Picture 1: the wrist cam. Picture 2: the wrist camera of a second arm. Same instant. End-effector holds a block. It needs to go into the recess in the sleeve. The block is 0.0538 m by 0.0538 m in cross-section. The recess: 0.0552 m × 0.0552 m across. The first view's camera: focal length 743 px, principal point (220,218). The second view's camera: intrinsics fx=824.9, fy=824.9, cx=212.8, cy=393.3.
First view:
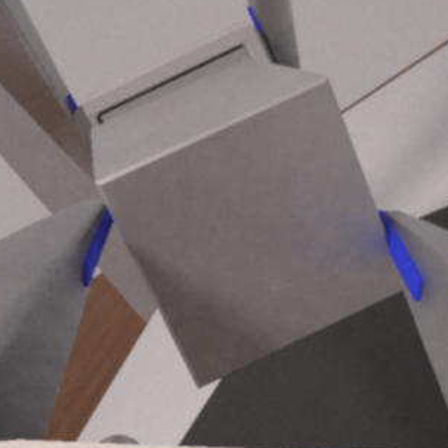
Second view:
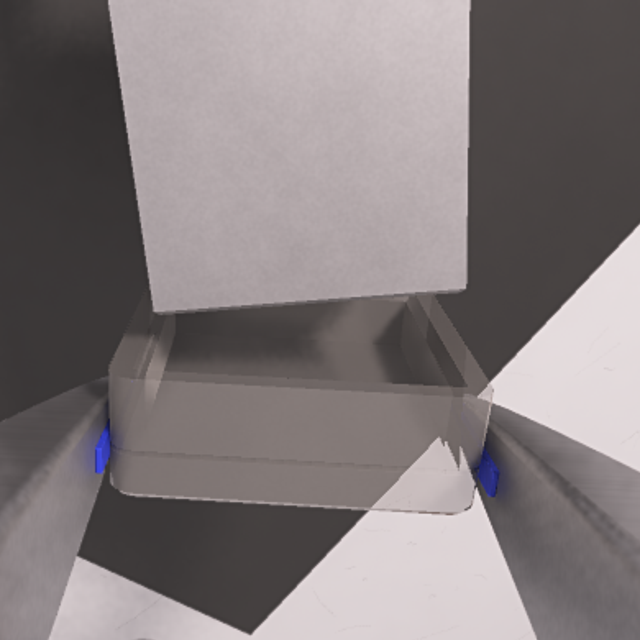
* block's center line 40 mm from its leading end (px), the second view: (291,52)
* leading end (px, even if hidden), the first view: (202,169)
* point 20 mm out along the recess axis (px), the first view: (207,172)
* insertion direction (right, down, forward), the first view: [-0.05, -0.32, 0.94]

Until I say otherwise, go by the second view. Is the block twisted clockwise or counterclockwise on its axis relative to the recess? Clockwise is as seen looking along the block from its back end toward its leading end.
clockwise

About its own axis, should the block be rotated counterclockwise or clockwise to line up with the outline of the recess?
counterclockwise
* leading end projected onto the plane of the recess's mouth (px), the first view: (201,159)
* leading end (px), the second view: (306,263)
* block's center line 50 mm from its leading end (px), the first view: (232,205)
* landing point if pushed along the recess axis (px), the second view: (301,324)
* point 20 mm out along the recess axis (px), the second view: (301,229)
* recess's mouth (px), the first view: (205,156)

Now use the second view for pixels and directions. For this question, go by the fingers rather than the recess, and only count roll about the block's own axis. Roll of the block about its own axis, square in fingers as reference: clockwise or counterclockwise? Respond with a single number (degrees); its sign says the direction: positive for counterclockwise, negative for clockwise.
26
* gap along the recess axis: 13.0 mm

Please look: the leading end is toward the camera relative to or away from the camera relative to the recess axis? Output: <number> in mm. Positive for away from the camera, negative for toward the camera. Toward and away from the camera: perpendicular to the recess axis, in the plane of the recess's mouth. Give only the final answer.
0.2
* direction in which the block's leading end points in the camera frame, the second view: [0.11, 0.91, 0.40]
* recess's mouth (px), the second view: (294,324)

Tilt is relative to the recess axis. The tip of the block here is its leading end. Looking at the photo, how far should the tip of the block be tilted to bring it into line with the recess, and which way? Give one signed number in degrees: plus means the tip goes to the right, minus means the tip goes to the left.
-8°

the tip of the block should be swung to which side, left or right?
left

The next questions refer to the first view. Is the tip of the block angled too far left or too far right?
Too far left

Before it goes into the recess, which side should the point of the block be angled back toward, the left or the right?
It should be angled back toward the right.
